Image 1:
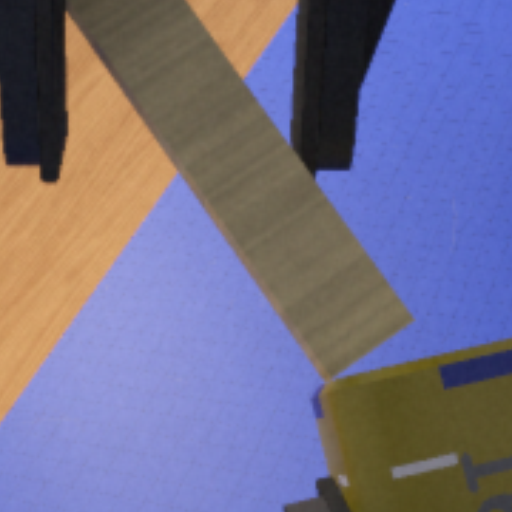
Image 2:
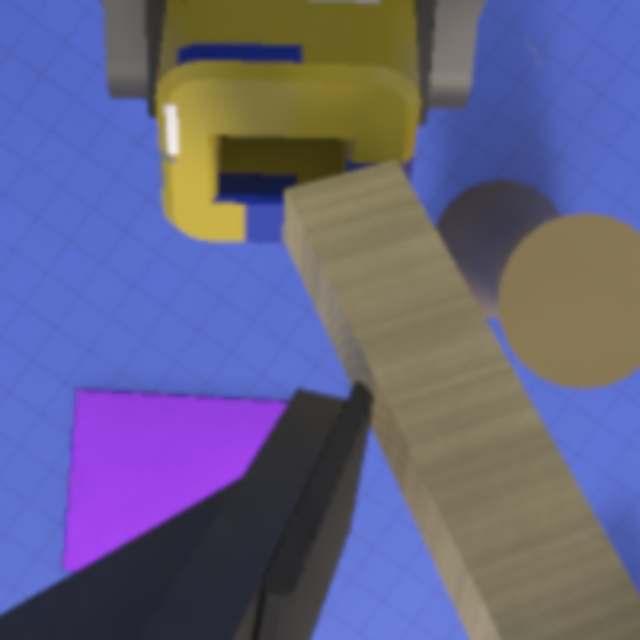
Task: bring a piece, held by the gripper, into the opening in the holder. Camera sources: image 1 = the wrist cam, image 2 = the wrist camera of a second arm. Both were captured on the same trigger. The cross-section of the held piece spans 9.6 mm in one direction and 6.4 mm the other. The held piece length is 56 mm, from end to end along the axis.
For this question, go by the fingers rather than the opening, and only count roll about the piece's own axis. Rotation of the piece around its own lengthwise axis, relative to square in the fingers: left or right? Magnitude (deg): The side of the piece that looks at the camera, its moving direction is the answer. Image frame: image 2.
0.2 deg right

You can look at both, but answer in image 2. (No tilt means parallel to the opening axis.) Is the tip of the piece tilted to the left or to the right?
The tip is tilted to the left.

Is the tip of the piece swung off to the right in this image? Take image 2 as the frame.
No.

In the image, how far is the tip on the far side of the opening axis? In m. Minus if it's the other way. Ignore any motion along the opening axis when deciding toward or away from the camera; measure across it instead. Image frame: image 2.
0.0012

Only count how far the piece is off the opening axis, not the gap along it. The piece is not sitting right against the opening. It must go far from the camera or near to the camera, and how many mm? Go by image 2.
Near to the camera, by 1.2 mm.

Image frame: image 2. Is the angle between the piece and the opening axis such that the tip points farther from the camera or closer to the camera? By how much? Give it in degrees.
0.9 deg closer
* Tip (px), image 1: (369, 352)
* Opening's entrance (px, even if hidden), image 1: (425, 360)
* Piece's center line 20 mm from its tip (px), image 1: (249, 183)
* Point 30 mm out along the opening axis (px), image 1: (348, 63)
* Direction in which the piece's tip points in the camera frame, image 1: [0.57, 0.81, -0.17]
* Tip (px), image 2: (339, 200)
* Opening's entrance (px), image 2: (281, 171)
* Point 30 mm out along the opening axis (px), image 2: (270, 505)
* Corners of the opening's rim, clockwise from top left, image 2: (215, 139), (349, 143), (344, 203), (216, 199)
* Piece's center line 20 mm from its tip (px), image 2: (441, 400)
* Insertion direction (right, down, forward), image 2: [0.01, -0.71, 0.70]
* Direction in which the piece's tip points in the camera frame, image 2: [-0.36, -0.68, 0.65]
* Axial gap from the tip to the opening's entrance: 0.0020 m
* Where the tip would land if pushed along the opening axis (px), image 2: (339, 182)
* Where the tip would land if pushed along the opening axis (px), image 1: (374, 372)
